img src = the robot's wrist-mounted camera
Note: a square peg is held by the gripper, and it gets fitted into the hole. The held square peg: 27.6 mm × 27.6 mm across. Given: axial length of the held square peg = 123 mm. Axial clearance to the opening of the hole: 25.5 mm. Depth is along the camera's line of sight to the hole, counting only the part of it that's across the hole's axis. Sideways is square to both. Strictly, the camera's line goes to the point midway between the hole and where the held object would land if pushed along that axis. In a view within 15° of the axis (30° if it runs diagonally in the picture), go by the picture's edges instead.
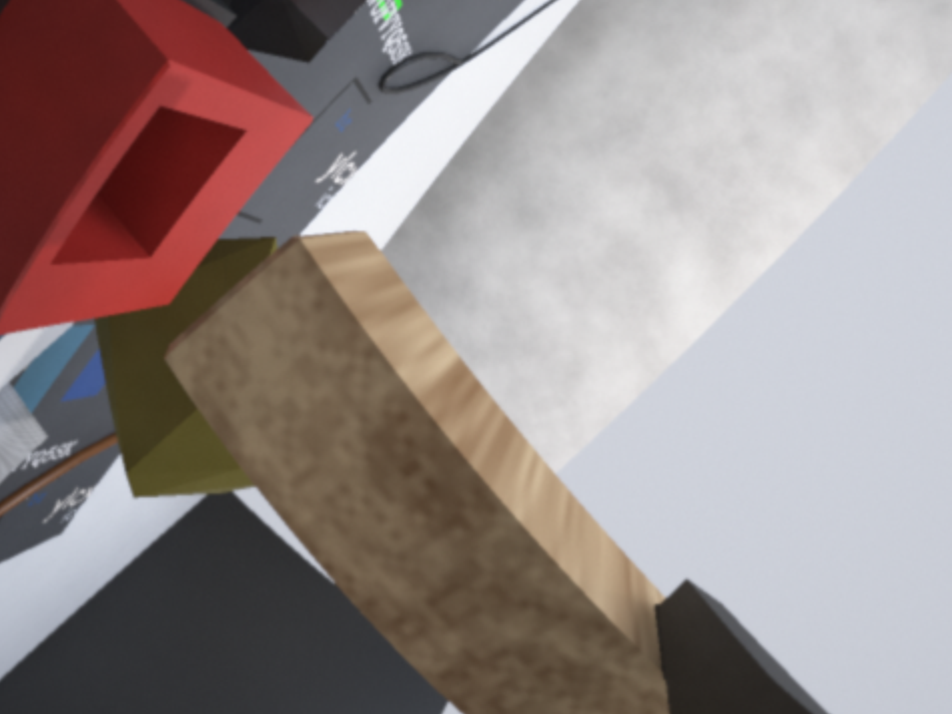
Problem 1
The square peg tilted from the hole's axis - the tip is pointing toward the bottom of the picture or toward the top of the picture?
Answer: up
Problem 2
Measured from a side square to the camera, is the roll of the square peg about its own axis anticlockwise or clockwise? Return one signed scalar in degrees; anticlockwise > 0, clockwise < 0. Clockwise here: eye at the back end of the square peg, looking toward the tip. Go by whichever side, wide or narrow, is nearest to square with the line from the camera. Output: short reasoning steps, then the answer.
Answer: Across its tip, its midline runs from (211, 331) to (326, 232)
Square to the camera, that would run from (199, 332) to (333, 236)
So it's rolled about 24° anticlockwise
=> 24
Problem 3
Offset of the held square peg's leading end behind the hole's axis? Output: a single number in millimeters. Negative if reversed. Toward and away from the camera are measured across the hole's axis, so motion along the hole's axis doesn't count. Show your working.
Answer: Tip at (266, 283), hole at (153, 191)
Gap along the axis ≈ 25.5 mm
Pushed straight in, it lands at (160, 168)
Its miss has a component of 11.5 px toward the viewer
Scale that way ≈ 2.64 px/mm
Offset = 11.5 / 2.64 = 4.4 mm
=> -4.4
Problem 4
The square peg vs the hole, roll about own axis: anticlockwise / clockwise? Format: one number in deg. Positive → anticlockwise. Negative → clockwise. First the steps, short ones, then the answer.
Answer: Across its tip, its midline runs from (211, 331) to (326, 232)
Matched to the hole, that would run from (210, 331) to (327, 232)
So it's rolled about 2° anticlockwise
=> 2
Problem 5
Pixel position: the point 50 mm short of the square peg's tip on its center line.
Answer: (475, 551)
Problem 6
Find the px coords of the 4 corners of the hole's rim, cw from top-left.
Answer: (160, 105), (247, 130), (150, 257), (49, 265)
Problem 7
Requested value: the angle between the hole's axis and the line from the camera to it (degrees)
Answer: 65°
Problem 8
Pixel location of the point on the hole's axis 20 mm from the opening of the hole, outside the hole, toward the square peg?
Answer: (232, 279)
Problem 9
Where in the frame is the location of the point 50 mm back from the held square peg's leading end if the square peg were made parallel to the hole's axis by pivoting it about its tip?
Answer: (519, 513)
